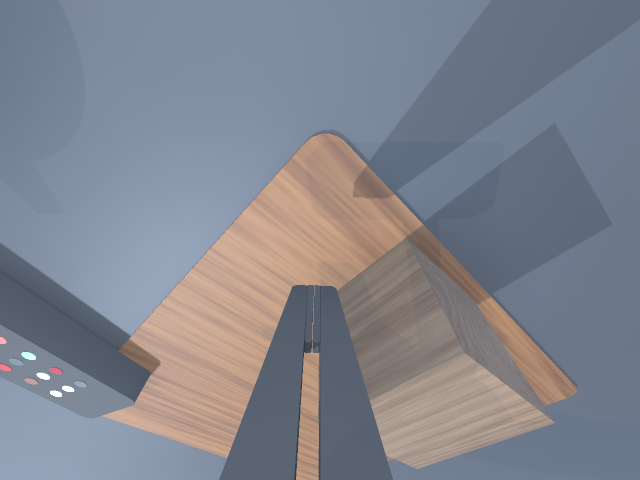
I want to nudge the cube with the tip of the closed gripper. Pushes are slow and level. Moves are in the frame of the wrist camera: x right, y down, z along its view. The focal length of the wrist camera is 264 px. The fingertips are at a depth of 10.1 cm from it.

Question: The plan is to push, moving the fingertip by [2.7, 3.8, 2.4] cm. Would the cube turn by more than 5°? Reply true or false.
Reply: true
